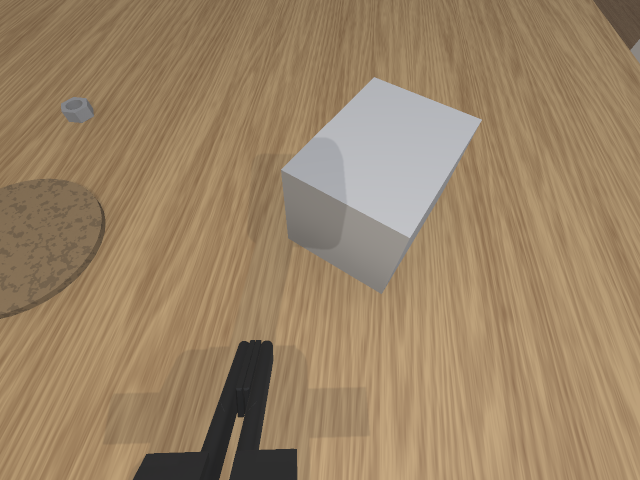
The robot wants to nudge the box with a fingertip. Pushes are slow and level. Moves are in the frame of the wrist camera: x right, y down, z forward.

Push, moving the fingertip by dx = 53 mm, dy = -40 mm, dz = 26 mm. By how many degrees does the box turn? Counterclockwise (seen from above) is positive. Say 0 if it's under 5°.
12
